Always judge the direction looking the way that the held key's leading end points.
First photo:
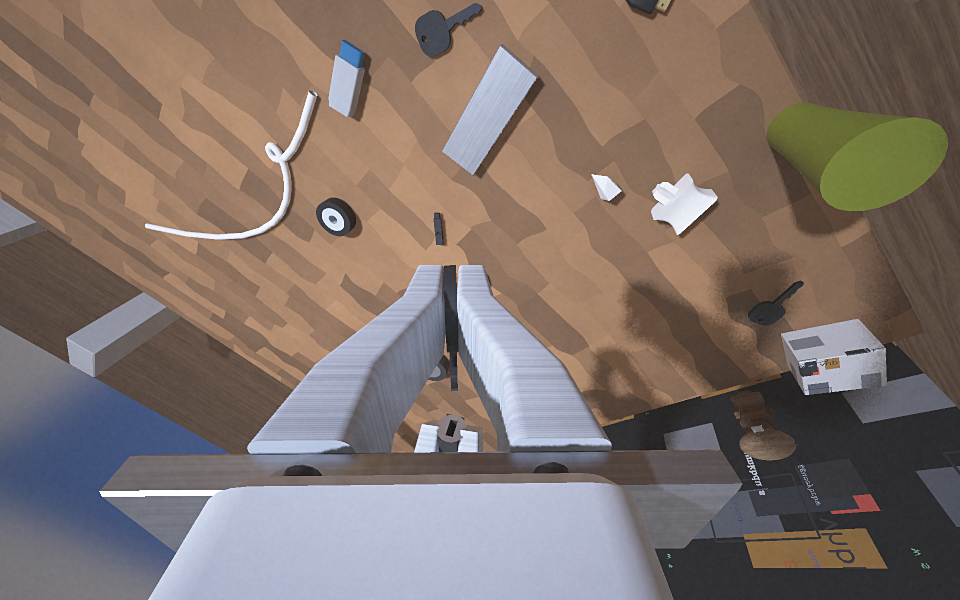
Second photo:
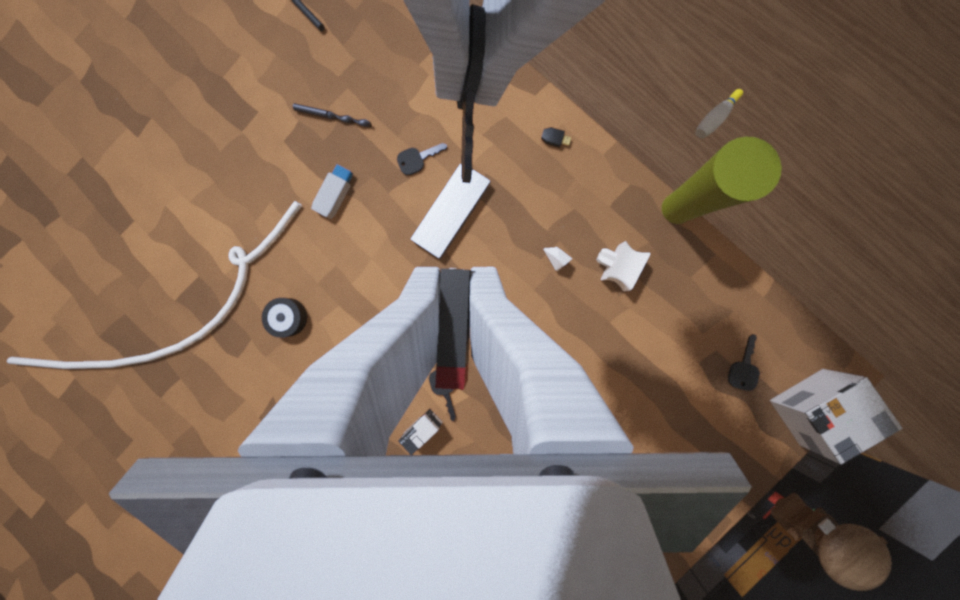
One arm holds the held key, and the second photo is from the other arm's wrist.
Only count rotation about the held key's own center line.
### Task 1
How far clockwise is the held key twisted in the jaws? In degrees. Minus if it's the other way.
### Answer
-4
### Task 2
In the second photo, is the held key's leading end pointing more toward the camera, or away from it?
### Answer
toward
